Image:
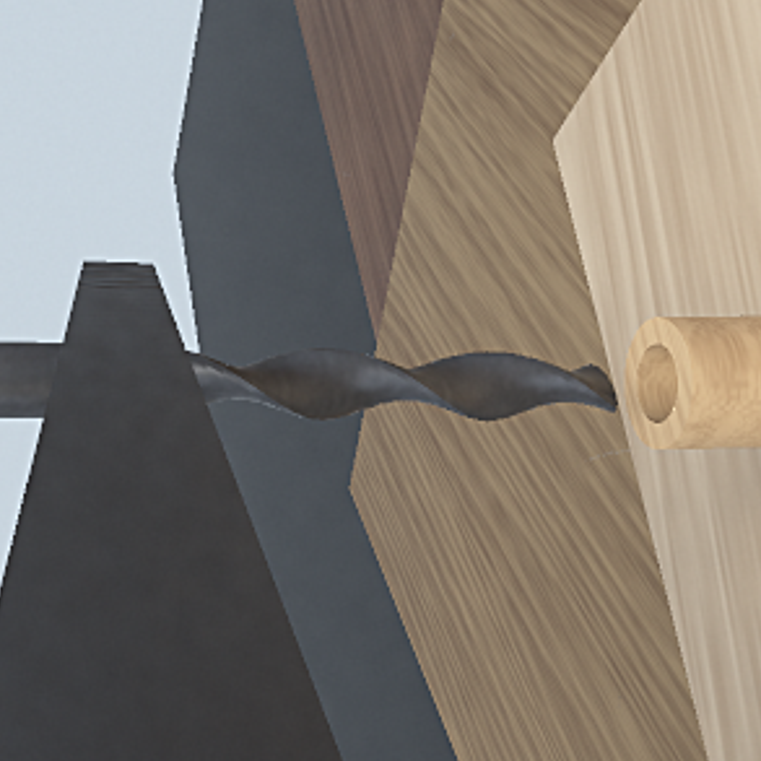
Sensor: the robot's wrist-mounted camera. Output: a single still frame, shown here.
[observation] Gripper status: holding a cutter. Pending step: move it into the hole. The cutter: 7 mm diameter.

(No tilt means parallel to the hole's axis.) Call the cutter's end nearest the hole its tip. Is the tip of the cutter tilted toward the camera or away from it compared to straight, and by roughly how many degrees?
Away from the camera, 6°
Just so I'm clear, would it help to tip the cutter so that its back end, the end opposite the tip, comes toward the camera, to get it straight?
No
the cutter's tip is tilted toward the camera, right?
no
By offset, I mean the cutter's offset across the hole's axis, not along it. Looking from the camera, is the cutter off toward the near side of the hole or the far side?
Far side
